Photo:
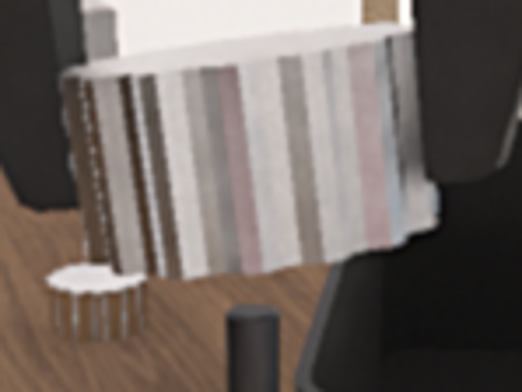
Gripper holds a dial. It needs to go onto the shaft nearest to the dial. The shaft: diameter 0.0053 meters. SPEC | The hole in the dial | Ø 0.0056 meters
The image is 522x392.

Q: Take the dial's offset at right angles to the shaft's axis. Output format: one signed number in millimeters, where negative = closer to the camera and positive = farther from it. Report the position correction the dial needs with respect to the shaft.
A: -3.8
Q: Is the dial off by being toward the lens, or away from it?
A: Away from the lens, 3.8 mm.
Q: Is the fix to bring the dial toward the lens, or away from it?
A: Toward the lens, 3.8 mm.
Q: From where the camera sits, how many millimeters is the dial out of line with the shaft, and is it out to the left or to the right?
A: 1.0 mm, to the right
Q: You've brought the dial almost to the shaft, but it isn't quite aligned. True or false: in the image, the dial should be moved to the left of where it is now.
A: True
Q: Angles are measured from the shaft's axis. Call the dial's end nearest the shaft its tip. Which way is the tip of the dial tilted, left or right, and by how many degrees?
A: Right, 6 degrees
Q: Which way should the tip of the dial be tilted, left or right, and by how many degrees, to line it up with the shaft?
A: Left, 6 degrees
